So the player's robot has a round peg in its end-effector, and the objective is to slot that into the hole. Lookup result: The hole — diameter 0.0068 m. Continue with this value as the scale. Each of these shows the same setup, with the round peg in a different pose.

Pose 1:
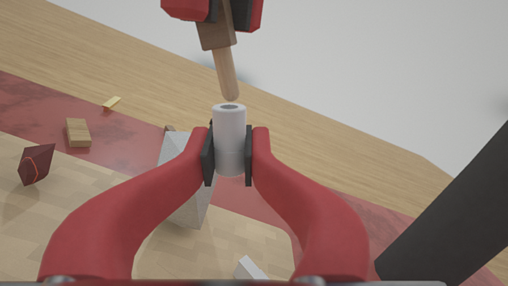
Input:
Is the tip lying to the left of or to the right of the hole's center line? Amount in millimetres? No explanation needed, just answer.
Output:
1.3 mm right

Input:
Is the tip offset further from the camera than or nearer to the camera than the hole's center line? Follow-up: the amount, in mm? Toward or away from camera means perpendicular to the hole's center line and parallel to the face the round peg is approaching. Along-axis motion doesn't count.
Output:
0.7 mm further

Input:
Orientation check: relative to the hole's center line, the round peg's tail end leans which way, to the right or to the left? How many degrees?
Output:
11° left

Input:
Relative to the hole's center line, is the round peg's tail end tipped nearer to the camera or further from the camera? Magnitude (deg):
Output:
1° nearer

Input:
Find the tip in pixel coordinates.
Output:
[232, 101]

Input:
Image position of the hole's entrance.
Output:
[229, 106]

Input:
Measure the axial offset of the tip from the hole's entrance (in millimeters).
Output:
1.9

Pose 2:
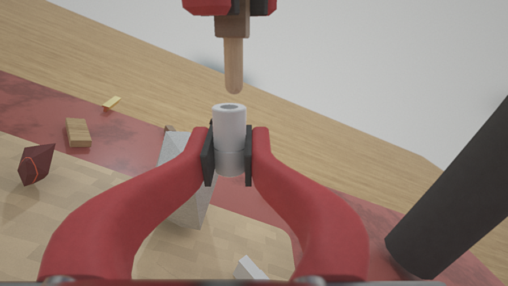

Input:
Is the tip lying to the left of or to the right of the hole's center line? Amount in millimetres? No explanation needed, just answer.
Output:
2.0 mm right

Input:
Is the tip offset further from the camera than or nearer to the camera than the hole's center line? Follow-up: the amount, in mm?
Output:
0.0 mm

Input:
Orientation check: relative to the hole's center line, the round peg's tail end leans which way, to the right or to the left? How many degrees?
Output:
0°

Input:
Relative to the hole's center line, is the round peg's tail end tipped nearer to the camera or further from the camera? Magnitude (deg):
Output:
0°

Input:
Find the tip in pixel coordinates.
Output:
[234, 94]

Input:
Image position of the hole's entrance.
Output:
[229, 106]

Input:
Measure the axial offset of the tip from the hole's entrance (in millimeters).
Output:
4.6

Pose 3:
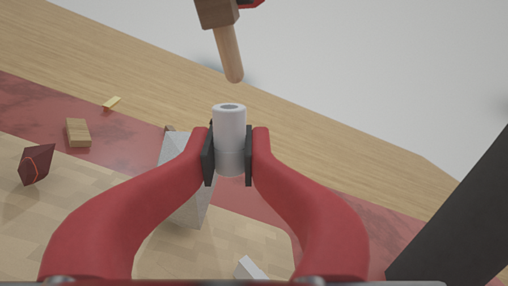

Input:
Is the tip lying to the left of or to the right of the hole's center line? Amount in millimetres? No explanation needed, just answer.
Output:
2.9 mm right

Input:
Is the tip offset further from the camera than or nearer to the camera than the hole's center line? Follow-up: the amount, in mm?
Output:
2.4 mm nearer

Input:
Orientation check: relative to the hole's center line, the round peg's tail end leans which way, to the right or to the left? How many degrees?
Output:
13° left

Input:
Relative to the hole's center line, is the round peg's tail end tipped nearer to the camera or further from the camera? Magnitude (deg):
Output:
12° nearer

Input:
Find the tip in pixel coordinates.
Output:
[236, 82]

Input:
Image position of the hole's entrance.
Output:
[229, 106]

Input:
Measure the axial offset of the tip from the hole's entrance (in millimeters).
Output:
9.0

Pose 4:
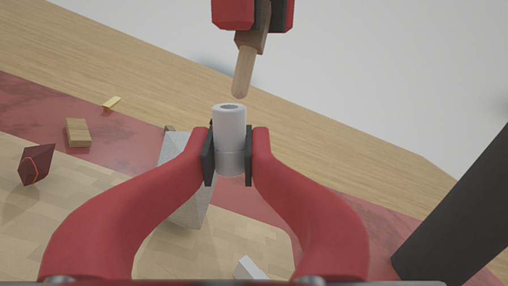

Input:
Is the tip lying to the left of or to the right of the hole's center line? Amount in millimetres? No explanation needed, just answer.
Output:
3.2 mm right

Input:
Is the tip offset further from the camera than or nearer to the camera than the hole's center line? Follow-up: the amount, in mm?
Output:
1.5 mm further

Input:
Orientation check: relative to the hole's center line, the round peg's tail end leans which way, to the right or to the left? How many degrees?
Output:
13° right

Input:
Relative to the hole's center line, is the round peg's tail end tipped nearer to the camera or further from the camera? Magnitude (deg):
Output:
17° further

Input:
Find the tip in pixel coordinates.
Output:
[237, 98]

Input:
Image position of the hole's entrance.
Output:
[229, 106]

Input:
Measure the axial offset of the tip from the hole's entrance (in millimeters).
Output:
2.5
